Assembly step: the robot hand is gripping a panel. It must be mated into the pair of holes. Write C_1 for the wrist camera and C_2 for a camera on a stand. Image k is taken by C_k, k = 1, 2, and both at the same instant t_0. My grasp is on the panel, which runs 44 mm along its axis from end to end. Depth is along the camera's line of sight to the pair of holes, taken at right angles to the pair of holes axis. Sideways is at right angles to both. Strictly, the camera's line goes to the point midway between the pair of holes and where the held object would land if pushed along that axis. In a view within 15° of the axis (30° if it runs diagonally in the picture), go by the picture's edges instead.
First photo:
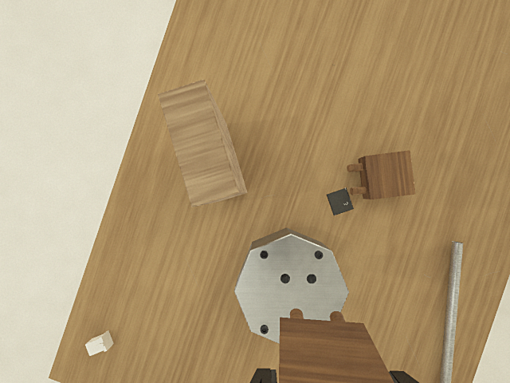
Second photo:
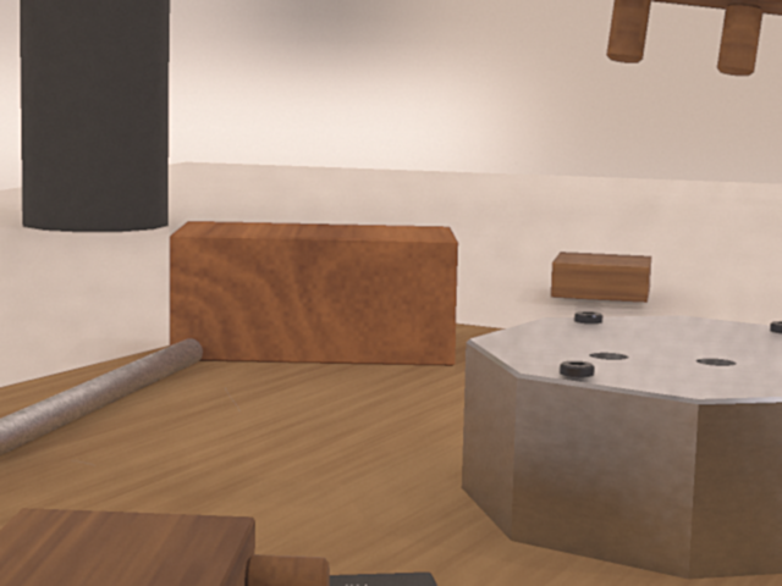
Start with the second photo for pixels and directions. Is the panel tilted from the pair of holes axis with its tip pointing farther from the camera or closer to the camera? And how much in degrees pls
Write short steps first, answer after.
If it were straight, the panel would be seen about 91° from end-on
It's seen about 98° from end-on
Its tail end leans 98 - 91 = 7° farther from the camera, so its tip points closer to the camera
Final answer: 7° closer

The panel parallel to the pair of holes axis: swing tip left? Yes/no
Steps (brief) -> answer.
Tip at [679, 67]
10 mm back along its center line: [688, 4]
If it were straight, that would be at [682, 2]
The difference has a component of 5.9 px right
At about 6.5 px/mm, that's 5.9 / 6.5 = 0.9 mm
Its tail end leans asin(0.9 / 10) = 5° that way, so its tip points left
Final answer: no
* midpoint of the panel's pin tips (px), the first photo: [316, 314]
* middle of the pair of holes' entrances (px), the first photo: [298, 278]
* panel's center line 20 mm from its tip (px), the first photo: [324, 352]
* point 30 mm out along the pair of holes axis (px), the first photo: [308, 301]
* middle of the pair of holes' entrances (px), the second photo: [662, 359]
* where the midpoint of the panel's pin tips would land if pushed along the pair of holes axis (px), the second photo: [663, 362]
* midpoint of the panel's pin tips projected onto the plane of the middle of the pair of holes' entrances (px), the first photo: [298, 275]

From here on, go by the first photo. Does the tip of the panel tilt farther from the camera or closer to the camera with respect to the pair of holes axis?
closer
